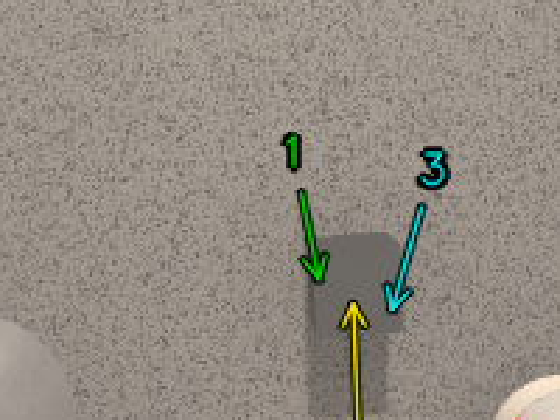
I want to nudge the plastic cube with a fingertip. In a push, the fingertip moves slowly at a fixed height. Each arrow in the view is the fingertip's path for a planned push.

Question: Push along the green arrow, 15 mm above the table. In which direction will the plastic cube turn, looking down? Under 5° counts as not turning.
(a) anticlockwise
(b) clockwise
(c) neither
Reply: a
